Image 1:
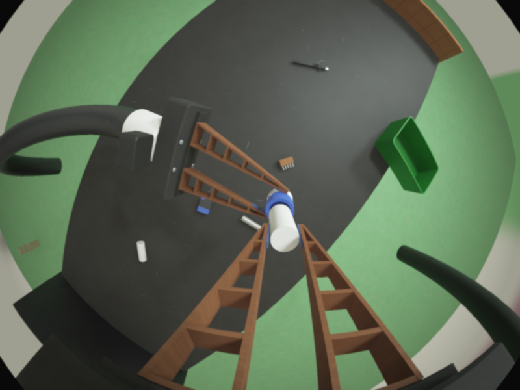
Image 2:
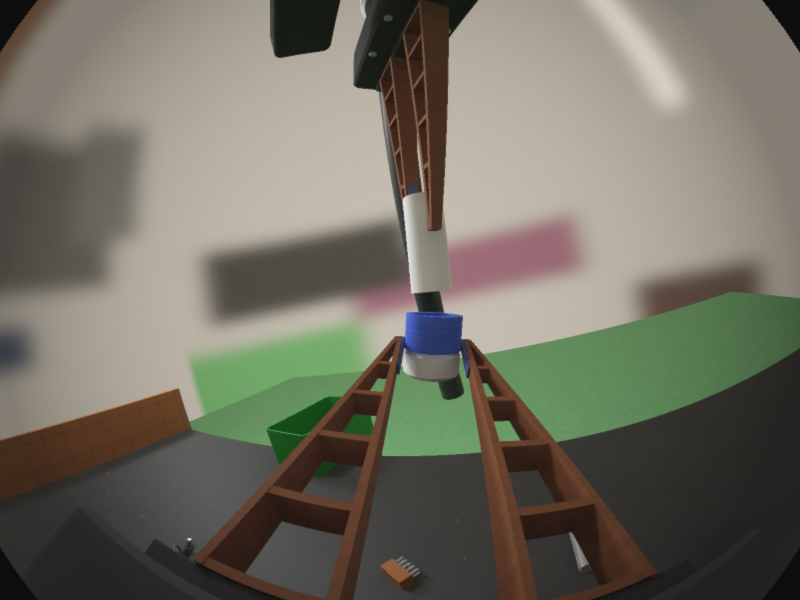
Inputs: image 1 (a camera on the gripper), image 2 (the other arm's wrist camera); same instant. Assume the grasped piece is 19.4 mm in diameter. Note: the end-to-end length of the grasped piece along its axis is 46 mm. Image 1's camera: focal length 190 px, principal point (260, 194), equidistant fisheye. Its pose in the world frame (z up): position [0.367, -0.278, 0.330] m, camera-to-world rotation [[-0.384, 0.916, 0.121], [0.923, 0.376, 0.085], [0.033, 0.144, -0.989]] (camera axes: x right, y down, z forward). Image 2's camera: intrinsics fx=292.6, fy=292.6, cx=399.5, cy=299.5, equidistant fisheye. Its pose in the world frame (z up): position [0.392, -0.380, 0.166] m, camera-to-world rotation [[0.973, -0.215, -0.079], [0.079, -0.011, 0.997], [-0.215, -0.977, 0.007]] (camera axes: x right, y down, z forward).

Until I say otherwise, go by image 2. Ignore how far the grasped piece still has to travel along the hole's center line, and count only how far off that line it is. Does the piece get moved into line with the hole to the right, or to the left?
right
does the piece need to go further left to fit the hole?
no
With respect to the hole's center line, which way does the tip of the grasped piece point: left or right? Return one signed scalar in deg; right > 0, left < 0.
8
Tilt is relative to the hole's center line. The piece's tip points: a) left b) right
b
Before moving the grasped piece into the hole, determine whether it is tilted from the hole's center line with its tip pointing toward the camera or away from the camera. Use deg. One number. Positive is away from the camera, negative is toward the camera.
-1
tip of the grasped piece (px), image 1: (279, 214)
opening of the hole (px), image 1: (279, 211)
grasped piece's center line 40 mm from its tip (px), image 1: (284, 235)
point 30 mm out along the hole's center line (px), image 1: (279, 228)
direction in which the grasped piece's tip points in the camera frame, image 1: [0.02, -0.26, 0.97]
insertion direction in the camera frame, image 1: [0.09, -0.37, 0.92]
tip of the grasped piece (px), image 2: (431, 291)
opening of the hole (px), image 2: (434, 314)
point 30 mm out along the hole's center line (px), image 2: (437, 251)
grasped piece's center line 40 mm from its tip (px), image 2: (423, 210)
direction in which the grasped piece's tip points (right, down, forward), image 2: [0.09, 1.00, 0.01]
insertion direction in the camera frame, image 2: [-0.05, 1.00, 0.04]
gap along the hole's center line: 10.8 mm
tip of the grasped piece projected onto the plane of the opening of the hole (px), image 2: (430, 314)
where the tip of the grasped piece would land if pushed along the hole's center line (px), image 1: (279, 209)
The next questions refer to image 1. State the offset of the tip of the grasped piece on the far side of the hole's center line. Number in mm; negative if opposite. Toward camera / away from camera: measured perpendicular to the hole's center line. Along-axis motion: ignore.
-2.0
